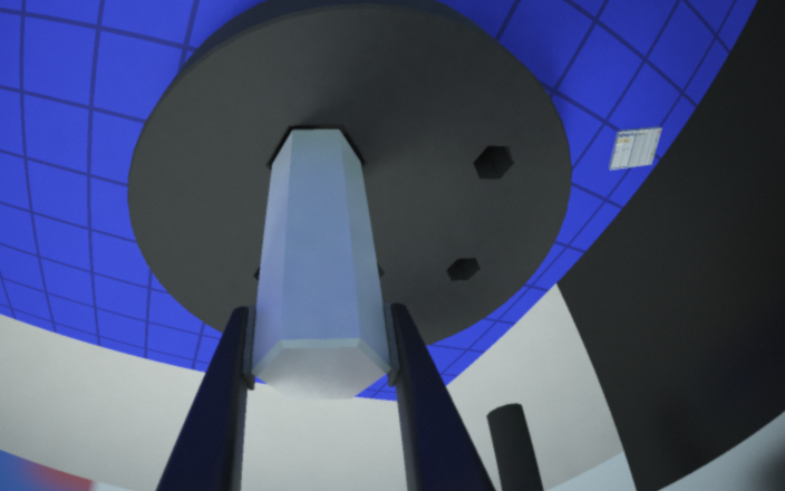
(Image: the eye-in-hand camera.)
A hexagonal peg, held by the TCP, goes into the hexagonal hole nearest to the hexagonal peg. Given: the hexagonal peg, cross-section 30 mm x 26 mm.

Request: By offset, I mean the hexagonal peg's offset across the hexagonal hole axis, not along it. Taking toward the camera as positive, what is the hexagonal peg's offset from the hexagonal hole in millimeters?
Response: 1.2 mm
